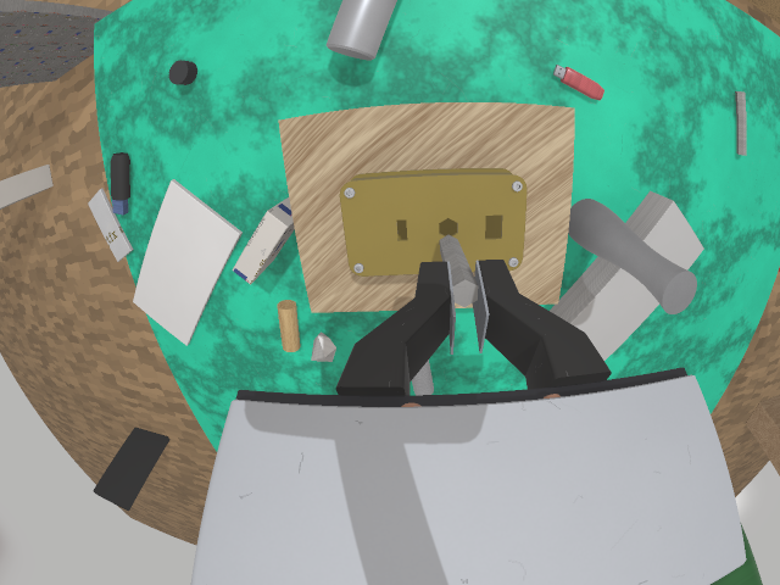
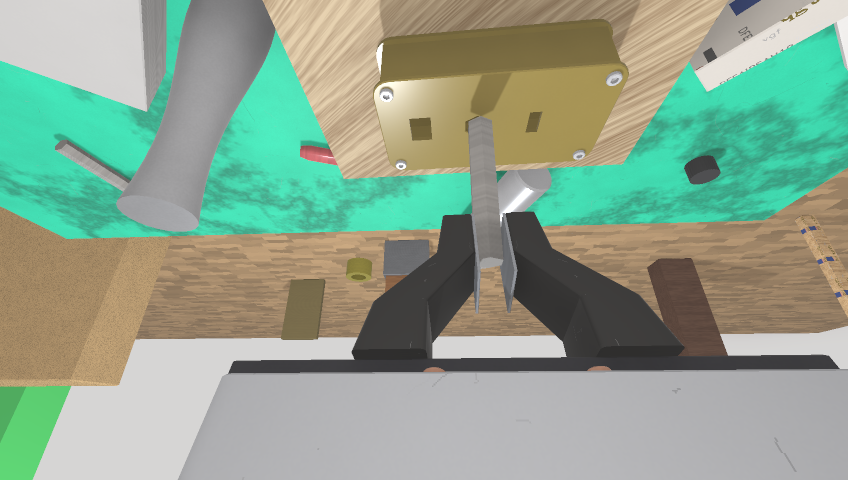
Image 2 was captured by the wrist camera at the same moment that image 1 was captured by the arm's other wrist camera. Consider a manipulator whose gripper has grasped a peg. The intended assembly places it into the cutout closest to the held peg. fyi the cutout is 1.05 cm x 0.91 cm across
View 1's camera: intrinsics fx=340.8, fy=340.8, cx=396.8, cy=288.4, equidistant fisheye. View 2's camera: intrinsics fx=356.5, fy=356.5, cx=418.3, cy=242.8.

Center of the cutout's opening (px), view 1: (448, 228)
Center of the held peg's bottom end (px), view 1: (448, 244)
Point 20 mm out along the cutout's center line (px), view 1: (452, 242)
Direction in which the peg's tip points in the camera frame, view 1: [0.04, -0.41, 0.91]
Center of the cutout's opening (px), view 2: (476, 126)
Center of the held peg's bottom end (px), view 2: (479, 125)
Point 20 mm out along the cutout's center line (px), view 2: (480, 164)
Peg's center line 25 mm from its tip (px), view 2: (483, 179)
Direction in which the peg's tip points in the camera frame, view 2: [0.02, -0.92, 0.40]
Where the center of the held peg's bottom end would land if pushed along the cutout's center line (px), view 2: (478, 114)
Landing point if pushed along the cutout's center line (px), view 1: (447, 240)

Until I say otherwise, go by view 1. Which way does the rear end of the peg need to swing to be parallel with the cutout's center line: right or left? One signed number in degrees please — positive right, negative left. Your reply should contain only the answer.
-2

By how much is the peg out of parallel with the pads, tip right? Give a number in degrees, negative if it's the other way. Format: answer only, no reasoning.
-1

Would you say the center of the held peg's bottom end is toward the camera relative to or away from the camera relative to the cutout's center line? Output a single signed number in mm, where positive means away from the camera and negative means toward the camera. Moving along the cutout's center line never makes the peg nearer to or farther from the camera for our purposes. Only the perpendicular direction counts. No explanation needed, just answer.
+6.1

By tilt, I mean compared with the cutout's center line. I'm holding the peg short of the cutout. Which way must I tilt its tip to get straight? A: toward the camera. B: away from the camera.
A

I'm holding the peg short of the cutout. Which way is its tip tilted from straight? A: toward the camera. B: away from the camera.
B
